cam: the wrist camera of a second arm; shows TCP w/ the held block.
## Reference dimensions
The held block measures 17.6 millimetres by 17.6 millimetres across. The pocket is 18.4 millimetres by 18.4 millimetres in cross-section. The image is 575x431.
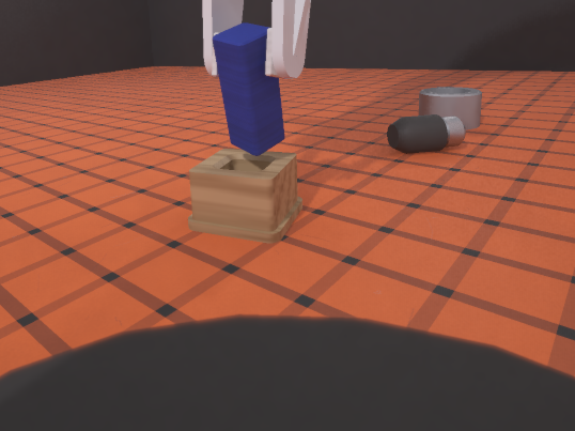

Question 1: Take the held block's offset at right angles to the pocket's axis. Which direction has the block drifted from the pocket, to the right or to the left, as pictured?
It has drifted to the right.
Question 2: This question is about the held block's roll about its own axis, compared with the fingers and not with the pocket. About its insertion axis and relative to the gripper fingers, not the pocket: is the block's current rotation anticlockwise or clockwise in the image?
clockwise
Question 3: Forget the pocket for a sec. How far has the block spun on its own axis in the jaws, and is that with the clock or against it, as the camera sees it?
19 degrees with the clock
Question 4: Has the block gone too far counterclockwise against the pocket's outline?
No
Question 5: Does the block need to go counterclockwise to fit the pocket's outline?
Yes
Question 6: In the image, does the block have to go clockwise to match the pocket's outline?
No.
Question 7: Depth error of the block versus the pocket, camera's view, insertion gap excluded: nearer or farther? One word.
farther
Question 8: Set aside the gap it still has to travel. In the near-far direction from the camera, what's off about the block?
It's too far from the camera.
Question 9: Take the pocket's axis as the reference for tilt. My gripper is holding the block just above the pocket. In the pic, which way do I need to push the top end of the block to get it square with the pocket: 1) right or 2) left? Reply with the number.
1
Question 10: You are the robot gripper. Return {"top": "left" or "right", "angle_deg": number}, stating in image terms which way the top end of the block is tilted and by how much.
{"top": "left", "angle_deg": 5}
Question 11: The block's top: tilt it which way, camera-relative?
Away from the camera.
